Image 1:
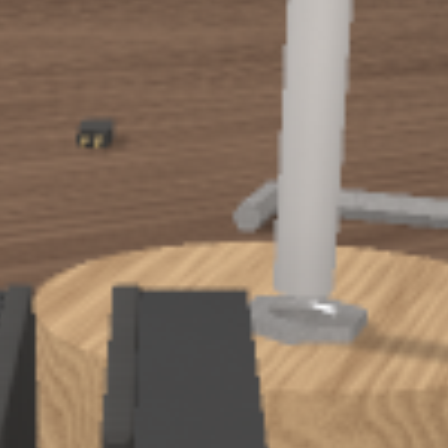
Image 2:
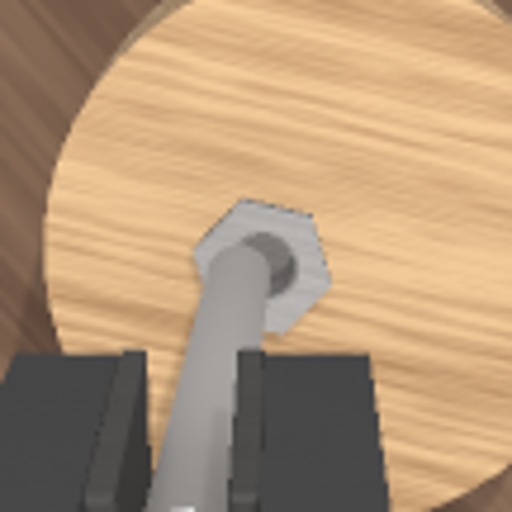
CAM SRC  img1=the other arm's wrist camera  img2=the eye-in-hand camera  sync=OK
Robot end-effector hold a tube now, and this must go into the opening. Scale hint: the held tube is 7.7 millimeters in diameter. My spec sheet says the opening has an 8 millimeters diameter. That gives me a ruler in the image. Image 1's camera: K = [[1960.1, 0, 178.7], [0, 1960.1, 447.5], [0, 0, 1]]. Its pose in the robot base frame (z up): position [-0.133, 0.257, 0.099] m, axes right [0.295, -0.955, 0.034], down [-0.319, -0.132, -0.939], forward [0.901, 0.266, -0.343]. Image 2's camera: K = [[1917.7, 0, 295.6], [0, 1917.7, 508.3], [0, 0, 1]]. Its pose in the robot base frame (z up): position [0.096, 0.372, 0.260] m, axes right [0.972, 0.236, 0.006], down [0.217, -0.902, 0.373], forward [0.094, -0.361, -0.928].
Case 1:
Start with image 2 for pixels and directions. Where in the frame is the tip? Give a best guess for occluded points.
(239,275)
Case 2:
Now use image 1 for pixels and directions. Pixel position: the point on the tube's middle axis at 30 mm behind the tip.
(316,53)
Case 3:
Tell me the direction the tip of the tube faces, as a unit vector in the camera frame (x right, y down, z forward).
[-0.03, 0.93, 0.37]
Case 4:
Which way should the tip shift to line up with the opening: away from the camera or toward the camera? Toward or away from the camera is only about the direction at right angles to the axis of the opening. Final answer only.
Away
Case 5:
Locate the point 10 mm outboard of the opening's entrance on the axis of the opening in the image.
(307,236)
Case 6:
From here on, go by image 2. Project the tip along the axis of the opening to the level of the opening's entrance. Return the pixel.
(240,267)
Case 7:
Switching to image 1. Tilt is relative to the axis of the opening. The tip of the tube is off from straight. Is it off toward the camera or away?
away
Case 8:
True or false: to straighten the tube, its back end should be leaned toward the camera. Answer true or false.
false
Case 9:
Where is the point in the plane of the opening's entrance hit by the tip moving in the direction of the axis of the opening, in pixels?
(301,317)
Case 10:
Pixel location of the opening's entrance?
(302,311)
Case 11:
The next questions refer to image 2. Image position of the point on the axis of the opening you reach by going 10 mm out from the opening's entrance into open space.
(261,290)
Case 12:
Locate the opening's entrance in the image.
(262,268)
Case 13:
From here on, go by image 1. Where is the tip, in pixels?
(303,288)
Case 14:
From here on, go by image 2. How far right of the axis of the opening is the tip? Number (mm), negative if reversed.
-2.8
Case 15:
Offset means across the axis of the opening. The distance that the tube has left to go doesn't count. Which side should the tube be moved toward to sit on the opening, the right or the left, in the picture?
right
